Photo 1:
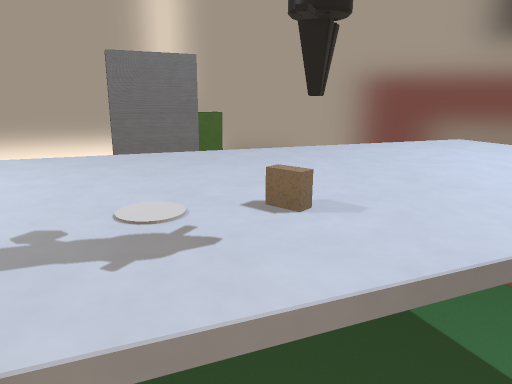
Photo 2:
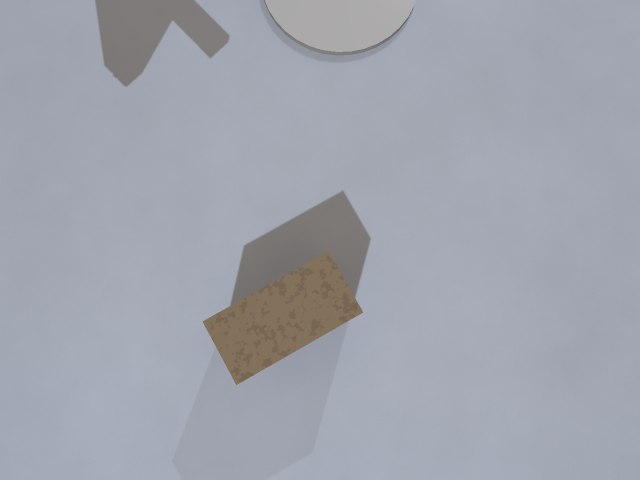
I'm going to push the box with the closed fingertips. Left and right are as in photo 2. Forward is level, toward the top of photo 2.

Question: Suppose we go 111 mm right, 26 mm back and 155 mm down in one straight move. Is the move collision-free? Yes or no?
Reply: No
